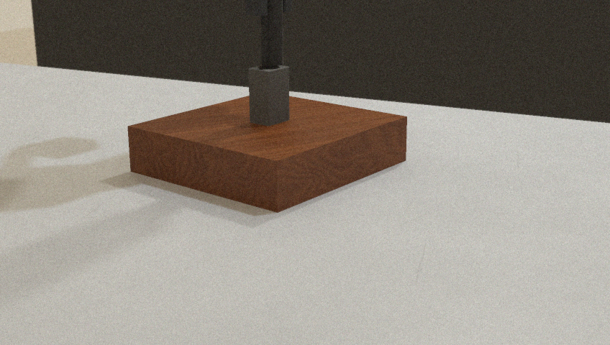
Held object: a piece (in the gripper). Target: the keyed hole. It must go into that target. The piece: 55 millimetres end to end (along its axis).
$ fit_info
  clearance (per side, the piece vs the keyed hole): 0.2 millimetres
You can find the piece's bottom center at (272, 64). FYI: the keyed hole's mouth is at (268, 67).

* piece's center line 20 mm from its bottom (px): (272, 28)
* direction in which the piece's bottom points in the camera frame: [0.00, 0.96, 0.29]
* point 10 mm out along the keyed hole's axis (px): (268, 49)
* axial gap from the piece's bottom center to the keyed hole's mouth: 0.2 mm
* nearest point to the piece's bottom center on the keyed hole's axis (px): (268, 67)
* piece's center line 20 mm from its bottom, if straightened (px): (272, 28)
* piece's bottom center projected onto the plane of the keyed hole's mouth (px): (272, 64)

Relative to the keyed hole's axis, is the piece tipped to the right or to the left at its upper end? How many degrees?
0 degrees

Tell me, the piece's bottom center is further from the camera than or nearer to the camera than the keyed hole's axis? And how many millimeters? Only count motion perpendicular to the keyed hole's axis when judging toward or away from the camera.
Hard to tell from this view: somewhere between 7.0 mm further and 20.0 mm further. I'd look again from closer, or from another side.
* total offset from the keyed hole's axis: 9.4 mm
